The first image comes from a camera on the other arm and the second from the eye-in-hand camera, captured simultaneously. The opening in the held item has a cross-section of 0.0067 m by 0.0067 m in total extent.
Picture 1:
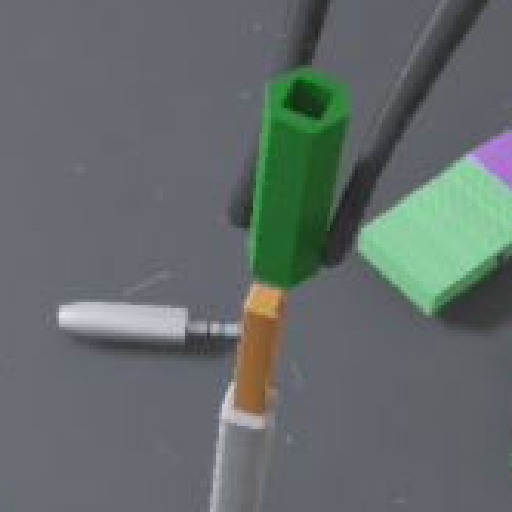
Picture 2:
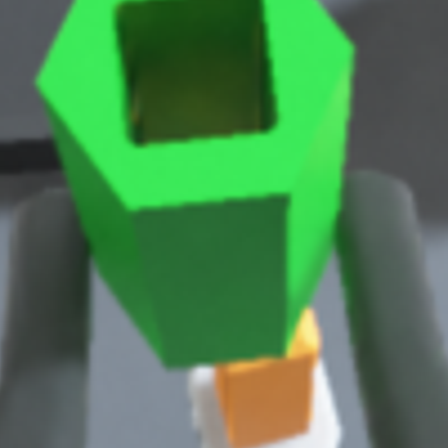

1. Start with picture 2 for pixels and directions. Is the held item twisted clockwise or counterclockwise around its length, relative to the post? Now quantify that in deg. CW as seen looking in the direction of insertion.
clockwise, 8 deg
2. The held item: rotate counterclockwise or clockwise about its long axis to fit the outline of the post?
counterclockwise
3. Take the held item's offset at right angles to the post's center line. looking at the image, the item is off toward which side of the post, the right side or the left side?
the left side
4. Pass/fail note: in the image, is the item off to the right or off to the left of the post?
Off to the left
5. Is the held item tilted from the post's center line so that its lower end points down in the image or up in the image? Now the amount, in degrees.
0 deg
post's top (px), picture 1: (265, 297)
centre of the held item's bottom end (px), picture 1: (283, 258)
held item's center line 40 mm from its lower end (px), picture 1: (307, 102)
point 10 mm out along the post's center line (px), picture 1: (270, 265)
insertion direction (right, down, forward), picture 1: [-0.05, 0.49, 0.87]
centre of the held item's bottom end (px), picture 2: (215, 263)
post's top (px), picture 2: (259, 311)
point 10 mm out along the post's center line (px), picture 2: (258, 279)
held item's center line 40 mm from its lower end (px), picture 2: (195, 70)
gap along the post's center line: 13.9 mm
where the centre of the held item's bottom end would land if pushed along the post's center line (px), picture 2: (220, 309)
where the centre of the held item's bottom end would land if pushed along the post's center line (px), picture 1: (276, 304)
